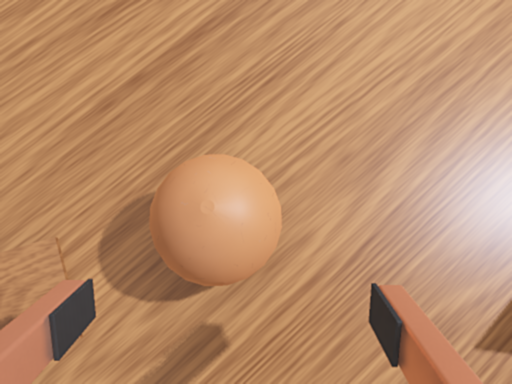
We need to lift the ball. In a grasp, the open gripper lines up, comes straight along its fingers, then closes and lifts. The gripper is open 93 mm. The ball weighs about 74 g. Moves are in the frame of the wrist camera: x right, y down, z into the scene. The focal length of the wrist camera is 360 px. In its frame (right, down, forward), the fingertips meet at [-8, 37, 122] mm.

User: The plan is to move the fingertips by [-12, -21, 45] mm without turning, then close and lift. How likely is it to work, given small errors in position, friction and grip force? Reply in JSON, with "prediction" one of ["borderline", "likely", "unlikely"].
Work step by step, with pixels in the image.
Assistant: Open fingertips: [111, 224] and [311, 226]
Their height above the table: 35 mm
Way in: clear.
The fingers overlap it by 25 mm from their tips.
Width at the pads: 59 mm
Once gripped, the pads press on it about 10° from head-on.
Weight: about 74 g
Center of mass: [216, 219]
The pads can hold that.
Answer: {"prediction": "likely"}
